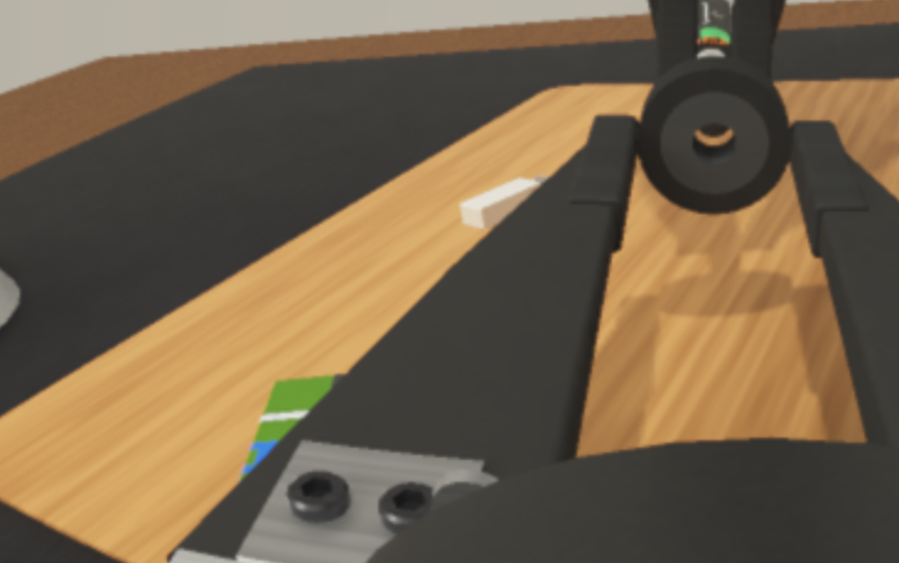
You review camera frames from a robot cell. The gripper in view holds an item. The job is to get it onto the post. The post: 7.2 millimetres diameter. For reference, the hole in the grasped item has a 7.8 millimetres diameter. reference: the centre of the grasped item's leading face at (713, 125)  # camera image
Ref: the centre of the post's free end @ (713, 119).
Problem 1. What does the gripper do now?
It's lined up and straight, so push it straight on.
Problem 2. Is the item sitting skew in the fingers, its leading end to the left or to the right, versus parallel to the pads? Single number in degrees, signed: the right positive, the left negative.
+0.2
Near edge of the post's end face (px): (712, 101)
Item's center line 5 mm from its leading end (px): (714, 134)
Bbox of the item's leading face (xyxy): [640, 54, 787, 193]
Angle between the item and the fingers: 0.8°
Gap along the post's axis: 3 mm
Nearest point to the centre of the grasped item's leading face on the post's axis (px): (713, 125)
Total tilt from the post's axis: 0.7°
